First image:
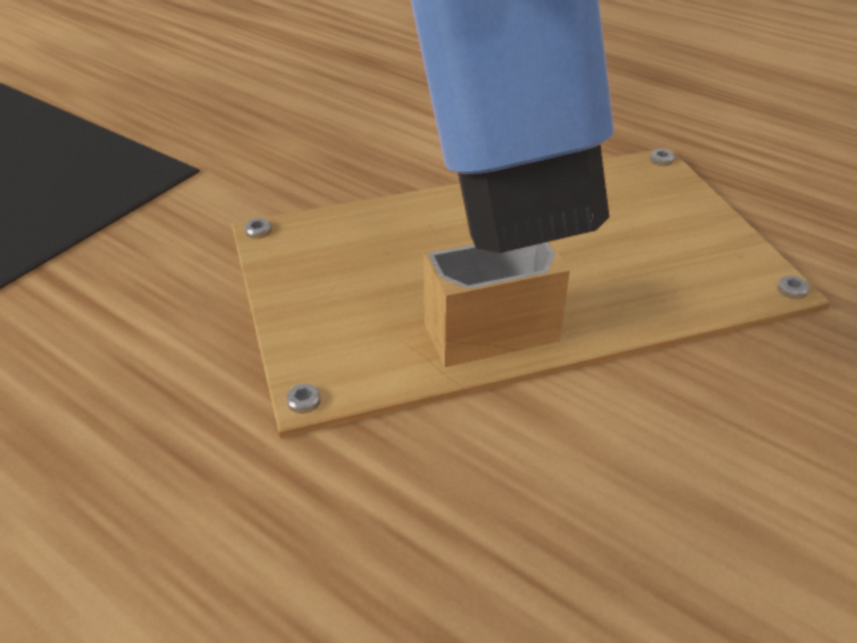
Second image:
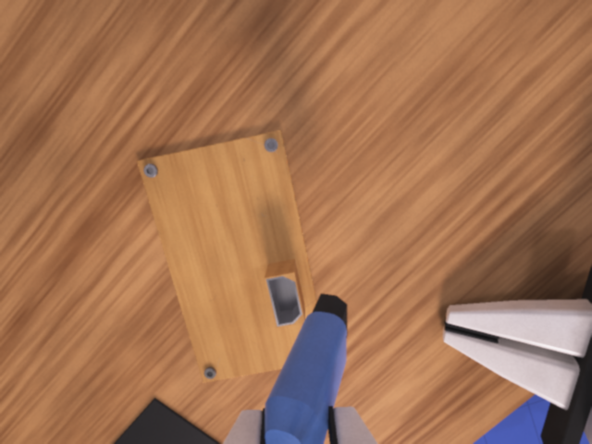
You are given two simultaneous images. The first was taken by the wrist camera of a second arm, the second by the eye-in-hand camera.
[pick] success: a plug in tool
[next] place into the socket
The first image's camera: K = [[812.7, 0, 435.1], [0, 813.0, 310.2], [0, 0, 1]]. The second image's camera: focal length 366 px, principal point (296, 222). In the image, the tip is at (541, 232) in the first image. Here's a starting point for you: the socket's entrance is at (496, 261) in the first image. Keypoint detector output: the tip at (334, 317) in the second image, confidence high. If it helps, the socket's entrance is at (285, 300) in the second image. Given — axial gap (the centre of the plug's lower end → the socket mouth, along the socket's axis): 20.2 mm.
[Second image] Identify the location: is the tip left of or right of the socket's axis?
right
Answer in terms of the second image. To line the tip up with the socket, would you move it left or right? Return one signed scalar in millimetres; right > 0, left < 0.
-19.2
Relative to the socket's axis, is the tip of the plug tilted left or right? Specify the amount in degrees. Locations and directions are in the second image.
18° right
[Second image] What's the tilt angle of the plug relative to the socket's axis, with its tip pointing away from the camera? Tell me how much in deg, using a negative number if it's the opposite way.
-10
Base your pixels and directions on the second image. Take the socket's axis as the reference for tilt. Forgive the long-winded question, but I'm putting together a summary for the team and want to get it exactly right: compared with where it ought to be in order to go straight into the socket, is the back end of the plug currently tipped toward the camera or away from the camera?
Away
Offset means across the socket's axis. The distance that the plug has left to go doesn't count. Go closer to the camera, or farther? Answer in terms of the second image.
Farther.
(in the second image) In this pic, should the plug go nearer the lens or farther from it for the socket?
Farther
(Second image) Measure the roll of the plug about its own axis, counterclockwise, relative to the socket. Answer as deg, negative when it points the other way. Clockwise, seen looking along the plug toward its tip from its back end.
-10
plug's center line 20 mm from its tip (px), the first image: (519, 98)
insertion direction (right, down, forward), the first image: [0.00, 0.75, 0.66]
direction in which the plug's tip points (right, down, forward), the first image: [0.20, 0.89, 0.41]
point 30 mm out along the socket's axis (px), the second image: (281, 338)
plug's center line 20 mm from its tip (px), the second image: (320, 355)
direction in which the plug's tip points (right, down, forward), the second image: [0.32, -0.38, 0.87]
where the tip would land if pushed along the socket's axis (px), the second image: (329, 295)
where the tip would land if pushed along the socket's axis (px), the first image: (530, 331)
